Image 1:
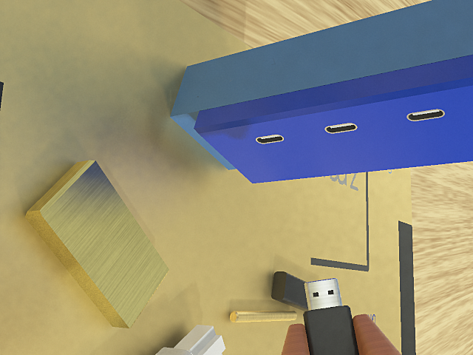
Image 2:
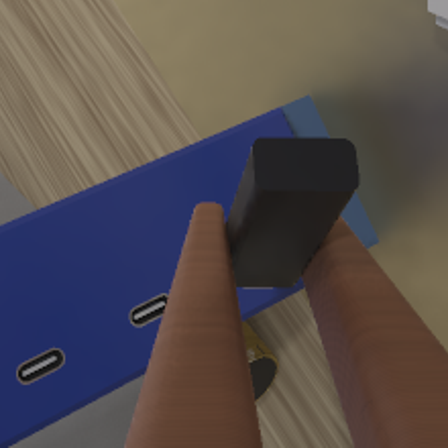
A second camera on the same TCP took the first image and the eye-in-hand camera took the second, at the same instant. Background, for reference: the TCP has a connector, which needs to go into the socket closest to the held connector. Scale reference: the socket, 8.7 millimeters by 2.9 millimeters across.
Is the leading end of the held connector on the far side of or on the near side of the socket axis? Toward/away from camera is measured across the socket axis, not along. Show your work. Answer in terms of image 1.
Image 1: tip at [320, 280], socket at [340, 128]
Image 2: tip at [250, 279], socket at [151, 310]
Let g be the gap along the axis, d the offset away from image 1's camera, and s the offset to the right in image 1
s ≈ 1.2 mm
In image 1 it looks 37.7 mm out along the axis: 0.83 g + 0.55 d = 37.7
In image 2 it looks -2.4 mm across the axis (down is positive): -0.98 d - 0.21 s = -2.4
Solving: g = 44.0 mm, d = 2.2 mm
So: far side
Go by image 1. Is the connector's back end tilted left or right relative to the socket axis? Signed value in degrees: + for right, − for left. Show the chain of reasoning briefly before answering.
Tip at [320, 280]
10 mm back along its center line: [328, 322]
If it were straight, that would be at [314, 320]
The difference has a component of 14.0 px right
At about 4.24 px/mm, that's 14.0 / 4.24 = 3.3 mm
Its back end leans asin(3.3 / 10) = 19° that way, so its tip points left
So: +19
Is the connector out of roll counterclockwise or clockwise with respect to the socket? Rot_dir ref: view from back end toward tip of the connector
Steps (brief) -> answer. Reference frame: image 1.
Across its tip, its midline runs from [304, 283] to [337, 278]
Matched to the socket, that would run from [306, 283] to [335, 277]
So it's rolled about 27° clockwise
So: clockwise
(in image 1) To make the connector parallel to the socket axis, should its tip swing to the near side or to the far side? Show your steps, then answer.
If it were straight, the connector would be seen about 72° from end-on
It's seen about 82° from end-on
Its back end leans 82 - 72 = 10° to the far side, so its tip points to the near side
So: far side
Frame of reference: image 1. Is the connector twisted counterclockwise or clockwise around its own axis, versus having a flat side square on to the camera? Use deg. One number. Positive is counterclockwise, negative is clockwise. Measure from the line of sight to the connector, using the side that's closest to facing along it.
-3
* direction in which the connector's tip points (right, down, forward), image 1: [-0.13, -0.93, 0.34]
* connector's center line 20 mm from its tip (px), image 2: [269, 239]
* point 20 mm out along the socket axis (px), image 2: [193, 304]
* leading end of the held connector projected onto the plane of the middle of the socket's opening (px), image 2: [145, 297]
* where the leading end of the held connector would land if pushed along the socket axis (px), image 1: [344, 133]
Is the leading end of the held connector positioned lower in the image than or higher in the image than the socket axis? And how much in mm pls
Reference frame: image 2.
2.5 mm higher
